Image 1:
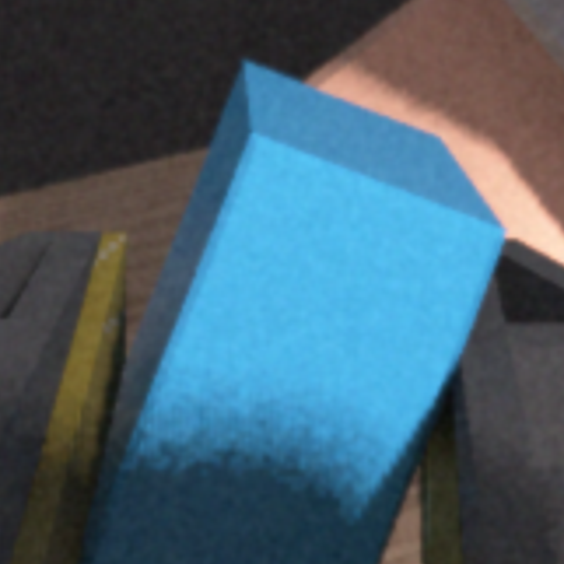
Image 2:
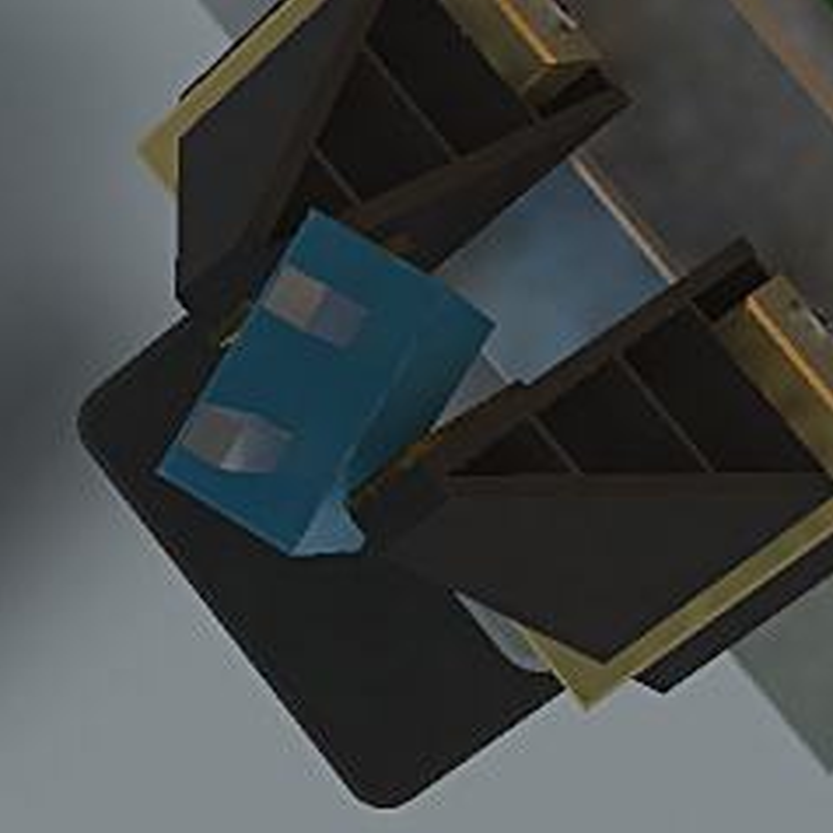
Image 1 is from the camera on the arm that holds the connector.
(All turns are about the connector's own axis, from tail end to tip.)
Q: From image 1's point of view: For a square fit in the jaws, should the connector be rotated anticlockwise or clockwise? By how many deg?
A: anticlockwise, 20°
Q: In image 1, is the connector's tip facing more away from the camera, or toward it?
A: away
